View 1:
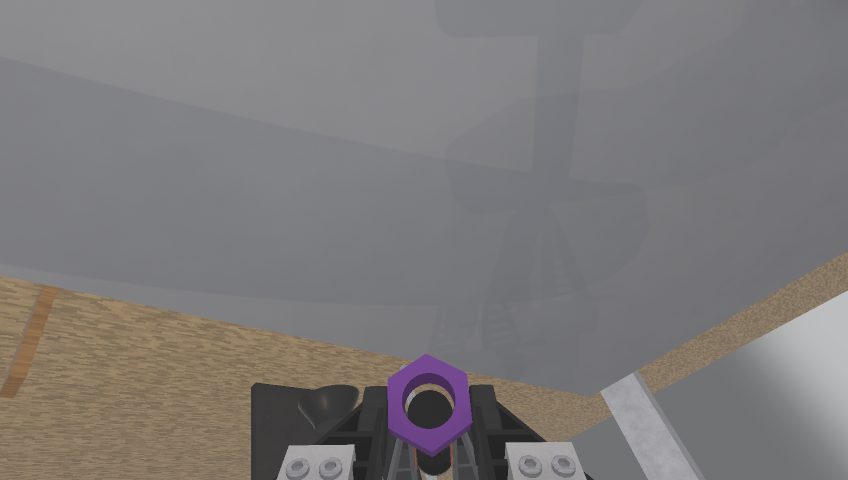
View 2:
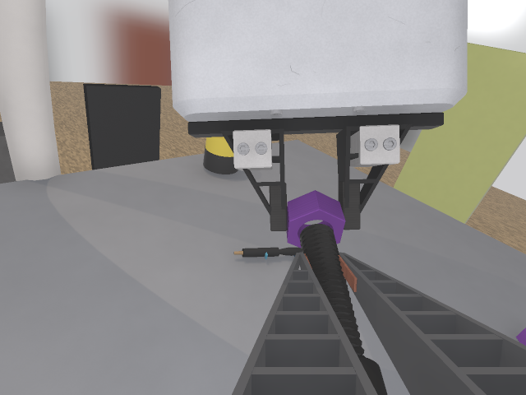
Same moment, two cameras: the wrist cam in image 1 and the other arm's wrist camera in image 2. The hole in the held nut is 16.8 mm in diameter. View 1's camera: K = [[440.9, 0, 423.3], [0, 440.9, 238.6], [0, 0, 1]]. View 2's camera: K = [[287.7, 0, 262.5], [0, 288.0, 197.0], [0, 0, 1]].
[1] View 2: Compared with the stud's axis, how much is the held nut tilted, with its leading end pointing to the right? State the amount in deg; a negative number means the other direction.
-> -0.1

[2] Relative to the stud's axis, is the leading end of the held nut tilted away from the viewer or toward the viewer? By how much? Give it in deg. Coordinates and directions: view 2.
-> 0.0 degrees

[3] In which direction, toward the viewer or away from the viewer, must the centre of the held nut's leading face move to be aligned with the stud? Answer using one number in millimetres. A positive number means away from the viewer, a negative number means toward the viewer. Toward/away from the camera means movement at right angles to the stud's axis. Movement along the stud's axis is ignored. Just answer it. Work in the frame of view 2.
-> -1

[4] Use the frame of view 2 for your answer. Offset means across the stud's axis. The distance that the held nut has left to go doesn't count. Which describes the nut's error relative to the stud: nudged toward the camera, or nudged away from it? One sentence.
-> It's nudged away from the camera.
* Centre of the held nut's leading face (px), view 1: [429, 409]
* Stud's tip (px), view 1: [429, 412]
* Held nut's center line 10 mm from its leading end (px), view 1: [428, 402]
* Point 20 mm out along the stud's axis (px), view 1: [428, 399]
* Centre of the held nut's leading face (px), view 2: [315, 232]
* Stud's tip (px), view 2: [316, 234]
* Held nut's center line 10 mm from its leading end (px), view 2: [312, 217]
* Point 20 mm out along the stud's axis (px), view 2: [310, 206]
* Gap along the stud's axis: 2 mm
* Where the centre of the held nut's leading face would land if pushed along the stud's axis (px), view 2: [316, 236]
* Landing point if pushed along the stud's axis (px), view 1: [429, 410]

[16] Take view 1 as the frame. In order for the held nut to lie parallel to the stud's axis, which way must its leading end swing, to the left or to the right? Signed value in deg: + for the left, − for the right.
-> -0.1
